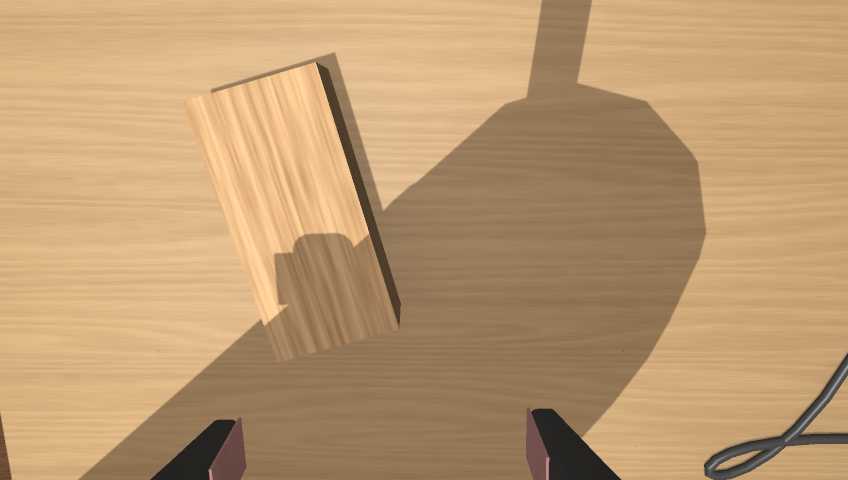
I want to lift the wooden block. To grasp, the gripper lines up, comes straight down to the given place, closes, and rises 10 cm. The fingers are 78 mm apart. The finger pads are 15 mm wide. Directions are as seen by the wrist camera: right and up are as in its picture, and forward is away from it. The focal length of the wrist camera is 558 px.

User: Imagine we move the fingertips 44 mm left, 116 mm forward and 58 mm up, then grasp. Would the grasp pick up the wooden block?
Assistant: Yes.
